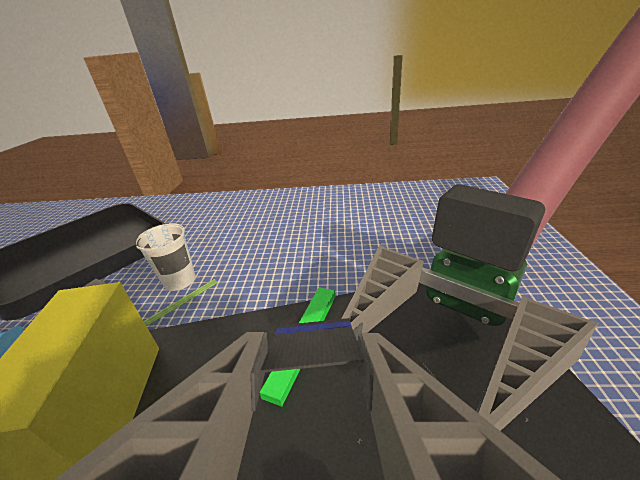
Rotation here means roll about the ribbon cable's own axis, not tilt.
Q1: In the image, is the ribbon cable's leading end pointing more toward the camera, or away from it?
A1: away

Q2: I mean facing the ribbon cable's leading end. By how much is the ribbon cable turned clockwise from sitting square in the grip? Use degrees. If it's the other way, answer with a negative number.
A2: 7

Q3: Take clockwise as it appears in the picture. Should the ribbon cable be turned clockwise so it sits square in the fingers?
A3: yes
